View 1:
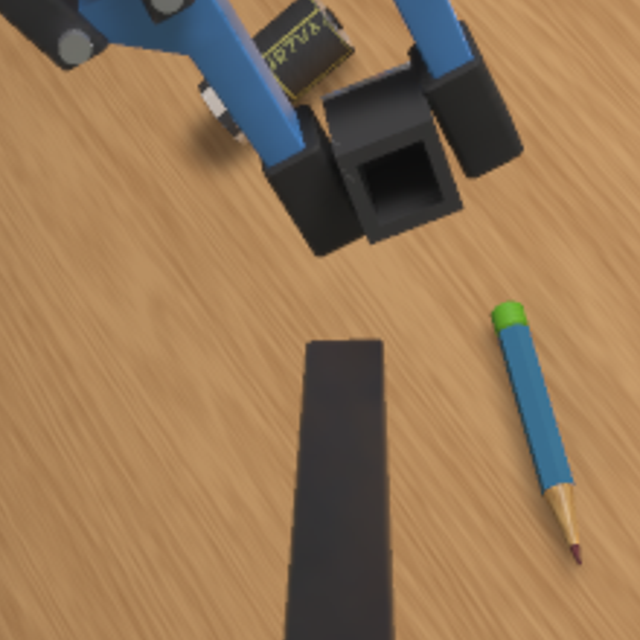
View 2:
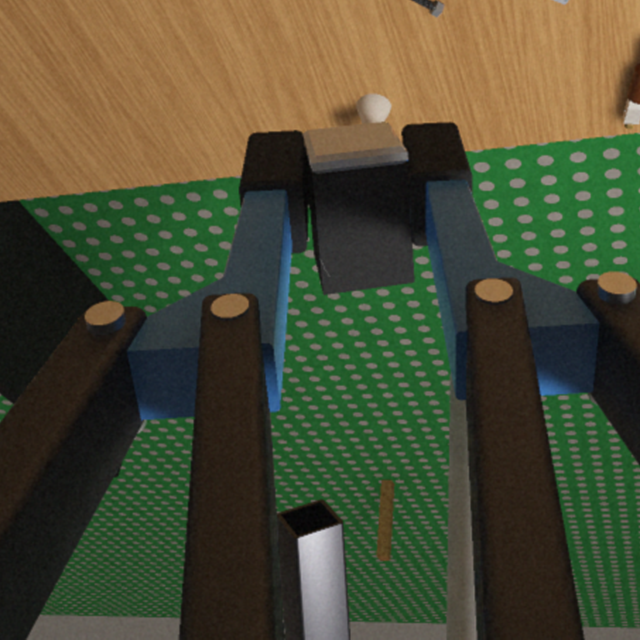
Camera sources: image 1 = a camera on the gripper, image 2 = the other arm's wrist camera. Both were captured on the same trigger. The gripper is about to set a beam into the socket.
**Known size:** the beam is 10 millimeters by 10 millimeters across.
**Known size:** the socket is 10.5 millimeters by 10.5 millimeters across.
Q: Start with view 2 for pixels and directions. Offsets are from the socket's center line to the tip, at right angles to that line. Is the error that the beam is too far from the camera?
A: No
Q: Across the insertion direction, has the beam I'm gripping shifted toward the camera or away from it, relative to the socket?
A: It has shifted toward the camera.
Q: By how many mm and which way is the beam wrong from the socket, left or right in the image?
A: 14 mm left
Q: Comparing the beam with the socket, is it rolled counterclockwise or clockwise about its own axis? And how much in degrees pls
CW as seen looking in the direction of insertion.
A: 18° clockwise
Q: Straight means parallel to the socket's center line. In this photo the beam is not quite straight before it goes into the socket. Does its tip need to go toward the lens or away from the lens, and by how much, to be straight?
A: Toward the lens, 12°
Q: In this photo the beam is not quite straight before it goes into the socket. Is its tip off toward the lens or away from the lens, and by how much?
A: Away from the lens, 12°
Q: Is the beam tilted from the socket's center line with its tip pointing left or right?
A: right
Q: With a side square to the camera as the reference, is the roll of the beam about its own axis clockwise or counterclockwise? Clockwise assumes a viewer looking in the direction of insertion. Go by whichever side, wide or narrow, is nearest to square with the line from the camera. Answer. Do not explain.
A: clockwise
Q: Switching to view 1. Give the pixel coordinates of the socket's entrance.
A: (400, 183)
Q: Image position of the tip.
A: (345, 377)
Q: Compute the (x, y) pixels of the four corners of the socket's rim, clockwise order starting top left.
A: (355, 165), (422, 139), (444, 201), (379, 226)
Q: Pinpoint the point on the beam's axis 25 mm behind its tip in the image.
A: (344, 452)
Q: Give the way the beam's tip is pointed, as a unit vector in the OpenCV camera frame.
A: [0.02, -0.48, 0.88]
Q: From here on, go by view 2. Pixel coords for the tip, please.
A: (309, 518)
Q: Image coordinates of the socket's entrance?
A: (362, 268)
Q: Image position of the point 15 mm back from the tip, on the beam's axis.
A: (314, 592)
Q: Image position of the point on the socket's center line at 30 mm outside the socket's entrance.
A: (373, 414)
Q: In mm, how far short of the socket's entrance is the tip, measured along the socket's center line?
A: 50 mm
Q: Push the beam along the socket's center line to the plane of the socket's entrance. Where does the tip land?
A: (284, 282)
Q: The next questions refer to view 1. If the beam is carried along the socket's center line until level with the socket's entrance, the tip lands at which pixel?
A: (311, 208)
